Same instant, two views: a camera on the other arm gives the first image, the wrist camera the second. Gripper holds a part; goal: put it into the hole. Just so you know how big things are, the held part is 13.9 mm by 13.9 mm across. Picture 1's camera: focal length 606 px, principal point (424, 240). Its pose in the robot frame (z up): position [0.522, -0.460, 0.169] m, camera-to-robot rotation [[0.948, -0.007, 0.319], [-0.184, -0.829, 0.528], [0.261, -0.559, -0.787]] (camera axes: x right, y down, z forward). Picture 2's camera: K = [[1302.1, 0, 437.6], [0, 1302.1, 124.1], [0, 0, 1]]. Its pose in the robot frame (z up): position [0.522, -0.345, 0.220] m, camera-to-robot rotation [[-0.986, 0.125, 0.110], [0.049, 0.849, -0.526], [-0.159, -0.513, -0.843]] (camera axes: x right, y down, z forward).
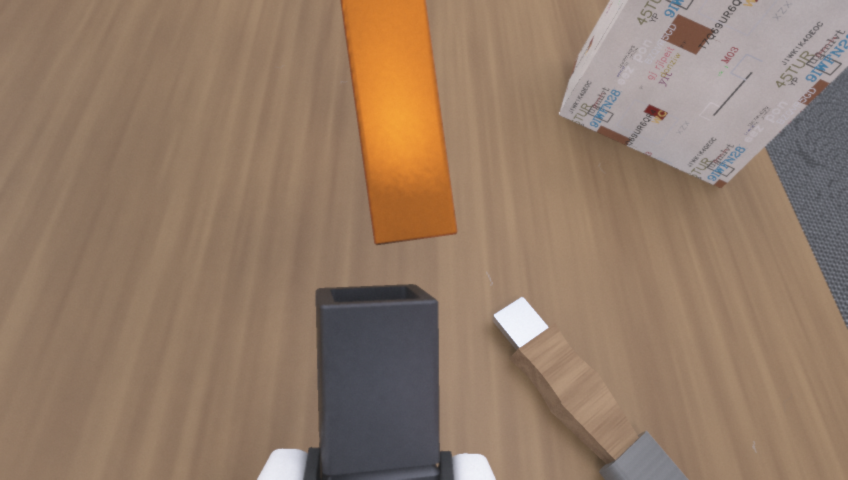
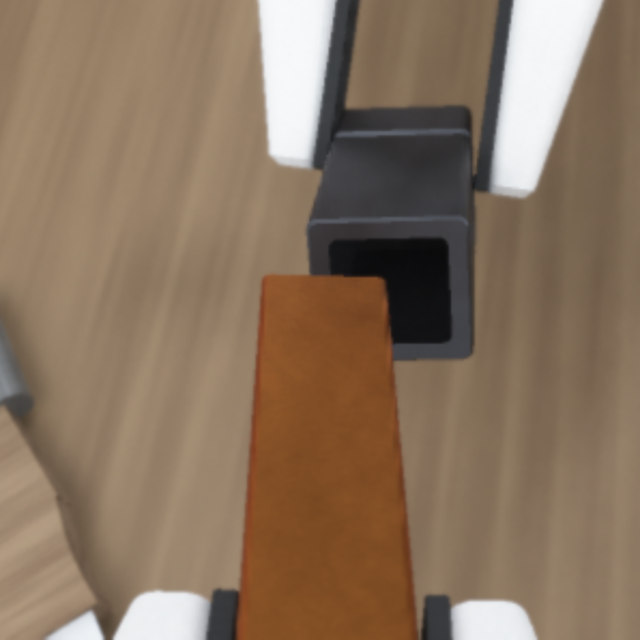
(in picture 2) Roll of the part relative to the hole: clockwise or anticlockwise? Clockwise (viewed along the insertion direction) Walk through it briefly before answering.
Across its tip, its midline runs from (259, 325) to (382, 328)
Matched to the hole, that would run from (260, 332) to (382, 322)
So it's rolled about 7° clockwise
Answer: clockwise
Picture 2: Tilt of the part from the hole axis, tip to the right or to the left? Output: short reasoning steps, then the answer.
Tip at (321, 327)
30 mm back along its center line: (322, 508)
If it were straight, that would be at (283, 489)
The difference has a component of 41.6 px to the right
At about 10.86 px/mm, that's 41.6 / 10.86 = 3.8 mm
Its back end leans asin(3.8 / 30) = 7° that way, so its tip points to the left
Answer: left
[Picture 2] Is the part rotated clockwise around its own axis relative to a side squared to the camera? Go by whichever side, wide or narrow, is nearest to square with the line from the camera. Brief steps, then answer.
Across its tip, its midline runs from (259, 325) to (382, 328)
Square to the camera, that would run from (259, 328) to (382, 325)
So it's rolled about 3° clockwise
Answer: yes
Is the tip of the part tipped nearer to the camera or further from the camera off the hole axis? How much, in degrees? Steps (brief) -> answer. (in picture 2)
If it were straight, the part would be seen about 30° from end-on
It's seen about 34° from end-on
Its back end leans 34 - 30 = 4° further from the camera, so its tip points nearer to the camera
Answer: nearer, 4 deg
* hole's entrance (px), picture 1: (373, 293)
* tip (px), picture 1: (414, 239)
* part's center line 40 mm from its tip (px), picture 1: (382, 10)
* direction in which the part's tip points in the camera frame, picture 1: [0.14, 0.99, 0.02]
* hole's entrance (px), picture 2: (391, 292)
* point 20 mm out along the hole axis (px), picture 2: (378, 381)
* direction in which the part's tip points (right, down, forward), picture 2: [-0.08, -0.42, 0.90]
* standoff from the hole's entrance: 9.3 mm
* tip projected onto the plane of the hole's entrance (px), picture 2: (330, 288)
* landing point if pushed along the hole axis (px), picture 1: (414, 292)
